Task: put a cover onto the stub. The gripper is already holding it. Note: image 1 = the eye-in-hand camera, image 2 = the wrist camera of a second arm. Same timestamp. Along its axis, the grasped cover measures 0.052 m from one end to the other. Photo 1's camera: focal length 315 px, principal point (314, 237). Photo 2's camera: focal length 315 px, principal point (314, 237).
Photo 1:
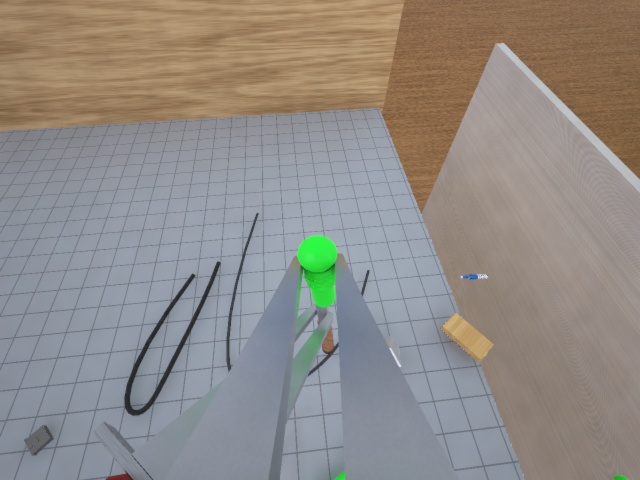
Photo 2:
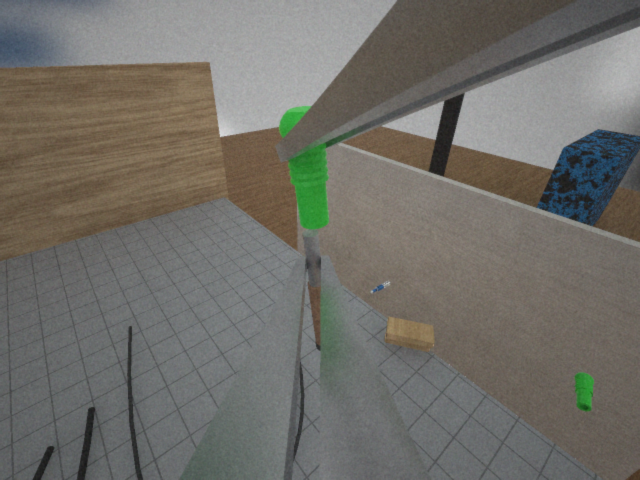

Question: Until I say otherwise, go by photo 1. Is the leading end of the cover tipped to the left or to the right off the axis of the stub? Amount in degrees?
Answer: Right, 1 degree
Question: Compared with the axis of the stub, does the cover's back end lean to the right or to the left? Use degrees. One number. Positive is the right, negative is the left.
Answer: -1
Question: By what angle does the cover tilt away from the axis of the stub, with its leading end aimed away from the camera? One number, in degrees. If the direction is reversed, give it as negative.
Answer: 0
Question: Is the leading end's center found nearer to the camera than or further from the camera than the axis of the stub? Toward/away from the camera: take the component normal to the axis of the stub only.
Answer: Nearer
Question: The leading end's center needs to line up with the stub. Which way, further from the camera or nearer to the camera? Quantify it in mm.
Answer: Further, 1.7 mm
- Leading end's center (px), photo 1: (324, 297)
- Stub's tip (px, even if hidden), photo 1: (320, 299)
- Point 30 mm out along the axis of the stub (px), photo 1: (316, 273)
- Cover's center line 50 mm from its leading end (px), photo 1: (316, 247)
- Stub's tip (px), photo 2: (310, 232)
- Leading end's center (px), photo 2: (314, 222)
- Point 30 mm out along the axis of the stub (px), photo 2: (303, 175)
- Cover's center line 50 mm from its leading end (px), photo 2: (301, 113)
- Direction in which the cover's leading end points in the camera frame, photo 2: [0.10, 0.84, 0.54]
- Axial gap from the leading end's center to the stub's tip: 5.8 mm
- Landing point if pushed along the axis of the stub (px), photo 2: (315, 232)
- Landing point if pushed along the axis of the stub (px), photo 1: (324, 301)
